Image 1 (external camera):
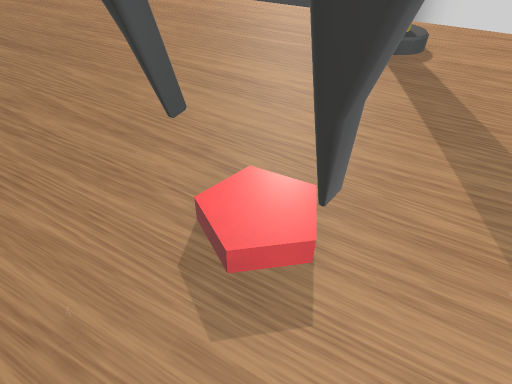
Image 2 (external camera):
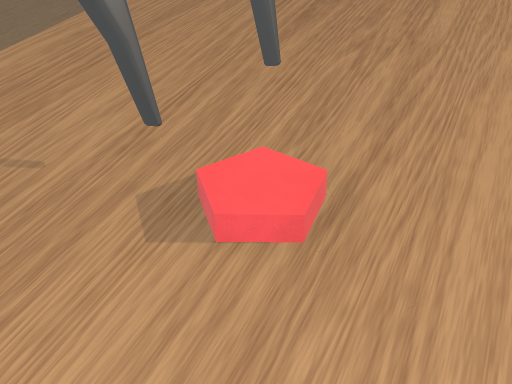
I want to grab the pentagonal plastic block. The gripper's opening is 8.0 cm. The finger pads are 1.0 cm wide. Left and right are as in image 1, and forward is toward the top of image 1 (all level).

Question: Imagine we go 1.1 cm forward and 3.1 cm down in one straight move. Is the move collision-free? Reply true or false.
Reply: true
